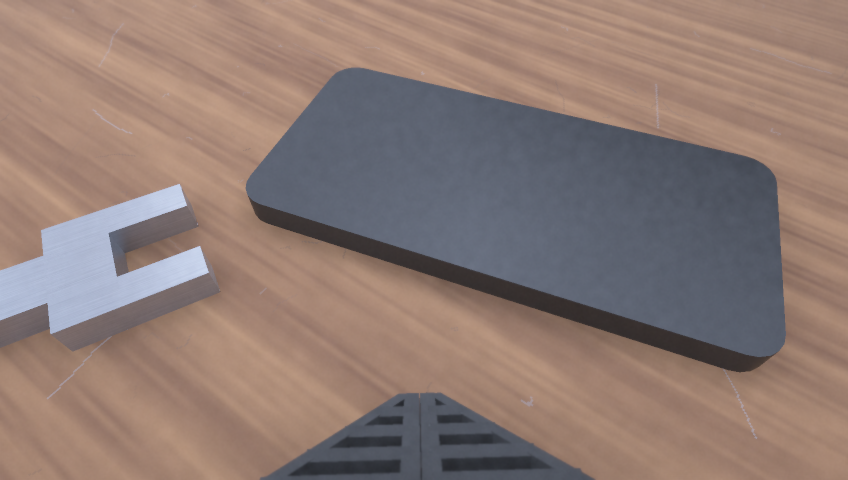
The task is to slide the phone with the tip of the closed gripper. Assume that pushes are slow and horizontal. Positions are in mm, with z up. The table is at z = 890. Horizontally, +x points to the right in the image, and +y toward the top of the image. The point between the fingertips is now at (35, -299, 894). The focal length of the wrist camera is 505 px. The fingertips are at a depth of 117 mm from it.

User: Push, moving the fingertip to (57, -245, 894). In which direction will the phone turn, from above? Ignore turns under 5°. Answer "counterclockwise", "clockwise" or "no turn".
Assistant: no turn
